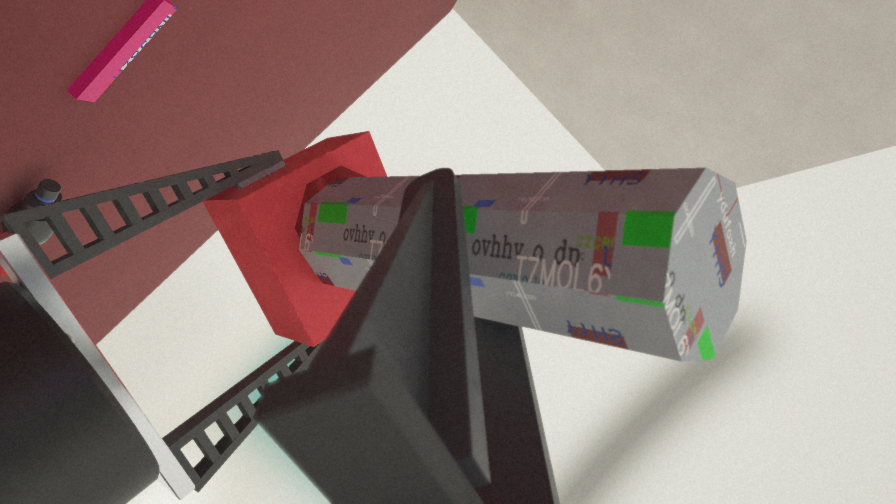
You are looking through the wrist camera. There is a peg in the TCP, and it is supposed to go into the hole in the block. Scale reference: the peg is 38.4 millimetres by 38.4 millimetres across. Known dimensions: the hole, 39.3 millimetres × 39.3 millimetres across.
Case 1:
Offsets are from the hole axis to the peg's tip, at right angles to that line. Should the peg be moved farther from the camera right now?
Yes
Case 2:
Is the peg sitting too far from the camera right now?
No
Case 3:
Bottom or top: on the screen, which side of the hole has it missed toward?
bottom
